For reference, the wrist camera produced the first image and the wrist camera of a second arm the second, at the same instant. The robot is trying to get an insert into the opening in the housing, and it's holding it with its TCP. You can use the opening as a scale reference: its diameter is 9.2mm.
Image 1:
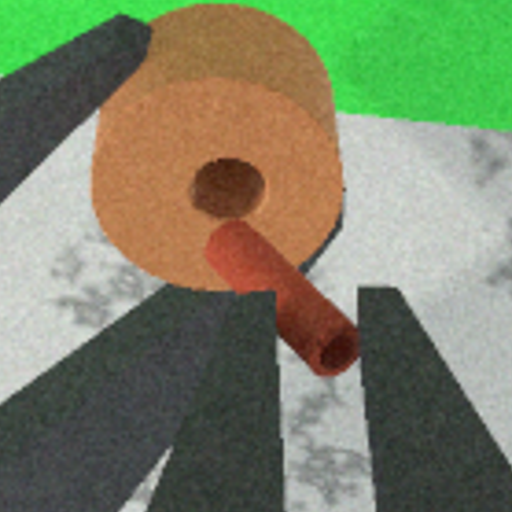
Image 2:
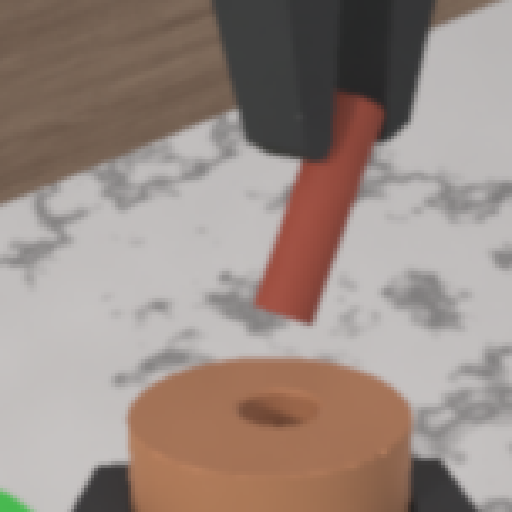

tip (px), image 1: [229, 245]
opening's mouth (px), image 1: [228, 191]
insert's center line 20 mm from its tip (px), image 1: [319, 334]
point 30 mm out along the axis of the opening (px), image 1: [229, 345]
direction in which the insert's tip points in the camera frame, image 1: [-0.49, -0.50, 0.72]
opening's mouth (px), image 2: [279, 407]
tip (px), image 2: [282, 315]
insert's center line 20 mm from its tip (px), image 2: [343, 135]
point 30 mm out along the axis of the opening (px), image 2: [279, 135]
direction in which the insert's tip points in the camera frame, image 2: [-0.32, 0.94, 0.09]
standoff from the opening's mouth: 11 mm
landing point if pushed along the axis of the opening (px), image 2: [282, 408]
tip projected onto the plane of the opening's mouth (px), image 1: [229, 194]
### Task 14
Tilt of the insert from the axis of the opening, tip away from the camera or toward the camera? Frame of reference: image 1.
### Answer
away
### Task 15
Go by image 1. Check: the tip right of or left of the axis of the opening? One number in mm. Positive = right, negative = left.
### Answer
0
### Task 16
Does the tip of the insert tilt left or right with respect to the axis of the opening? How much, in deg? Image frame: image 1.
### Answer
left, 28.9 degrees
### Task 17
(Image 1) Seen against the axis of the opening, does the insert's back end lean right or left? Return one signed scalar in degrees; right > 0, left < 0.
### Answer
28.9
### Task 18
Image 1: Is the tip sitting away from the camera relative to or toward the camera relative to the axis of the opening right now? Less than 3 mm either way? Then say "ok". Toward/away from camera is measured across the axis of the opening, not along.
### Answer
ok
